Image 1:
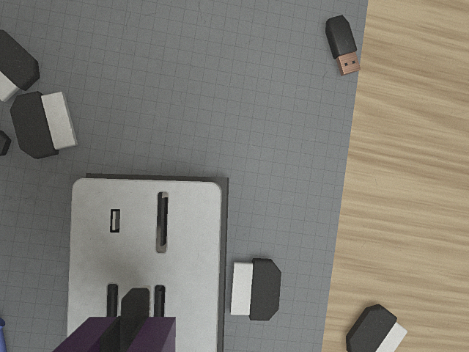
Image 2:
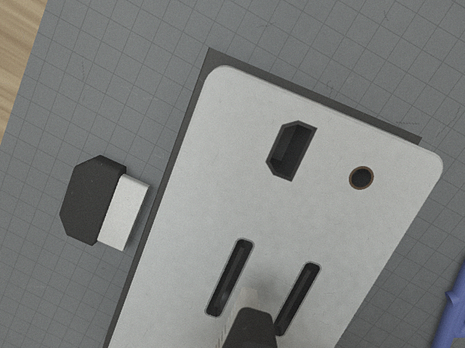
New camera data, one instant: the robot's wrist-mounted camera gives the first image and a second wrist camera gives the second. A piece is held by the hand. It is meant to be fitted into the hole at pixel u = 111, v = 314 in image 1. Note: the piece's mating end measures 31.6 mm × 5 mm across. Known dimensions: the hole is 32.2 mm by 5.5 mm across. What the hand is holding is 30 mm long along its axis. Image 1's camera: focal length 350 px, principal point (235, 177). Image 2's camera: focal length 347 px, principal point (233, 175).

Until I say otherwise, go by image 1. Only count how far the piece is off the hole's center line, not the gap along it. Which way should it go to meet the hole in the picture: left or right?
Left
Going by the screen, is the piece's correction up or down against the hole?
The correction is down on the screen.
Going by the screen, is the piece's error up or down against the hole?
The error is up on the screen.
